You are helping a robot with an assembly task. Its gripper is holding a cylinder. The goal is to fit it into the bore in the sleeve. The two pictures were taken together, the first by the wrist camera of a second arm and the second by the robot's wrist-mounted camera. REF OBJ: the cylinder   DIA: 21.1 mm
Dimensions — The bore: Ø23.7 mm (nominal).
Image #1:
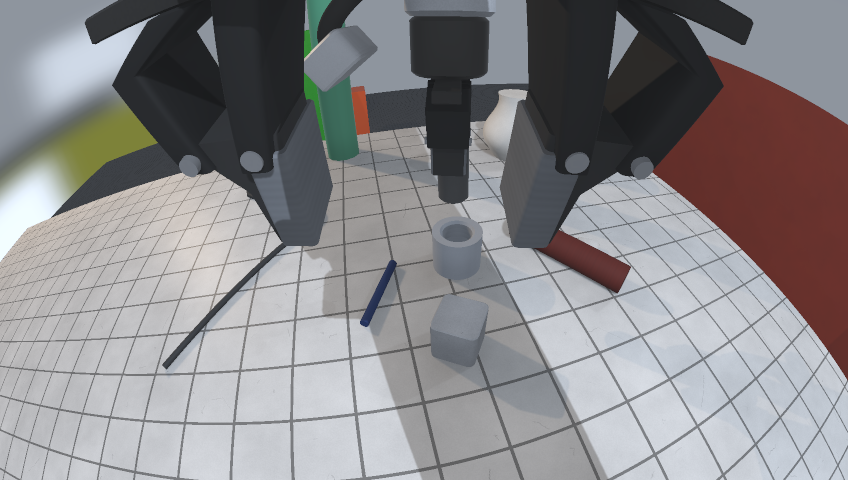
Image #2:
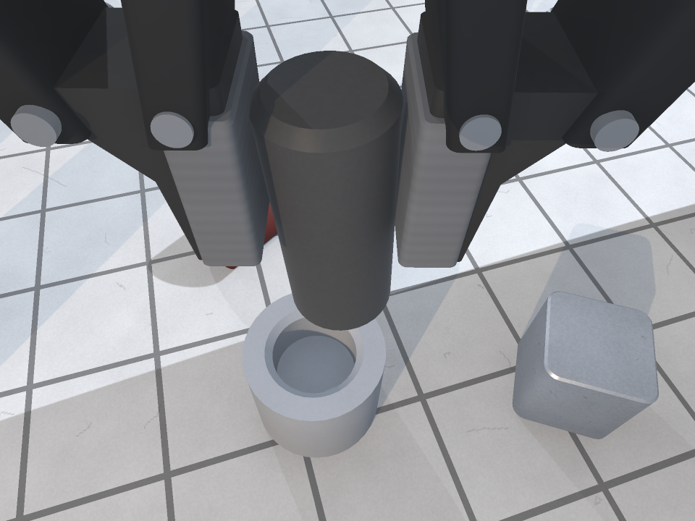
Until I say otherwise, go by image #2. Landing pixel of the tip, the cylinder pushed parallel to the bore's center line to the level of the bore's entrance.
(340, 360)
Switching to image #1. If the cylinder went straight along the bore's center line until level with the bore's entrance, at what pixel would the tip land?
(453, 236)
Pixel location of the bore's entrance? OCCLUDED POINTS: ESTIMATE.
(457, 230)
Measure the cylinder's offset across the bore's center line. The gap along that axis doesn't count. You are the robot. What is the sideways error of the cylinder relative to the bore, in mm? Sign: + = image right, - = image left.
-3 mm
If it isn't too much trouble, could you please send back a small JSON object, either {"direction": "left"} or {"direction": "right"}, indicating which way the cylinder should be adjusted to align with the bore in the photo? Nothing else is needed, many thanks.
{"direction": "right"}
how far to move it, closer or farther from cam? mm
farther, 7 mm
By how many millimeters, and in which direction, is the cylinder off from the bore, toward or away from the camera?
7 mm toward the camera
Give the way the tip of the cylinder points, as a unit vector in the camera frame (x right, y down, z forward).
[0.06, 0.81, 0.58]
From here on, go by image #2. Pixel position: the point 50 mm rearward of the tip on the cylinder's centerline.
(325, 96)
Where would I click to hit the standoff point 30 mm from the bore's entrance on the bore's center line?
(309, 290)
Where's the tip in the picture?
(341, 291)
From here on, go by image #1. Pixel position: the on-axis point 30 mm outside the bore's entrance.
(458, 198)
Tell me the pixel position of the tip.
(453, 197)
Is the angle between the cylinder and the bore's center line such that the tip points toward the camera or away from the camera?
toward
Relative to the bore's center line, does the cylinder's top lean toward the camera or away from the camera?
away
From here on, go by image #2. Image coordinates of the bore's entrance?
(314, 349)
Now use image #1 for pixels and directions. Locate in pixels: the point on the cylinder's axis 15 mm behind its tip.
(453, 178)
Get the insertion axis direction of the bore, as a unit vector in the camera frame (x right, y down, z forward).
[0.04, 0.78, 0.63]
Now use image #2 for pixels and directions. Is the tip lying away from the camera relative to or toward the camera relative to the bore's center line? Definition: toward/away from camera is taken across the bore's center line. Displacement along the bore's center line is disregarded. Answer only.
toward
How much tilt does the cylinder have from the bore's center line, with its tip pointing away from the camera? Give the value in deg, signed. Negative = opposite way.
0.9
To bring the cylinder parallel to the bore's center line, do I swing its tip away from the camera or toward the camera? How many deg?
toward, 0.9°
